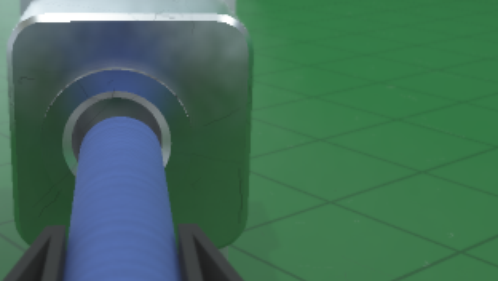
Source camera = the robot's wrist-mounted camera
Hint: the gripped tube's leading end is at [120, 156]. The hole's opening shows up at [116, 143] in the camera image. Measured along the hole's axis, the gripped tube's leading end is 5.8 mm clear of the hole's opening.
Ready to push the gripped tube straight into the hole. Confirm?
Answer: Yes. It's lined up and straight, so slide it straight in.

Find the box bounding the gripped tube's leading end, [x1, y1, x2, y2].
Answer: [79, 116, 161, 194]

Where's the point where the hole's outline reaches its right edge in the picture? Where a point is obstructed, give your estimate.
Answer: [162, 143]

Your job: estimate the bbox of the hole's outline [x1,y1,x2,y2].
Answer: [71, 100, 162, 186]

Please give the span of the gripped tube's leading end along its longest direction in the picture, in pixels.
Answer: 82 px

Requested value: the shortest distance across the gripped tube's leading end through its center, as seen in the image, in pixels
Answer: 77 px

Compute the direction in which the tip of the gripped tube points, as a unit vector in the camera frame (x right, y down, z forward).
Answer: [-0.06, -0.29, 0.95]

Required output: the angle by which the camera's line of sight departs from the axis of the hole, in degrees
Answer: 18°

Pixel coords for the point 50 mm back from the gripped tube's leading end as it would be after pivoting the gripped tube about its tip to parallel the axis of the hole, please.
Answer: [121, 270]
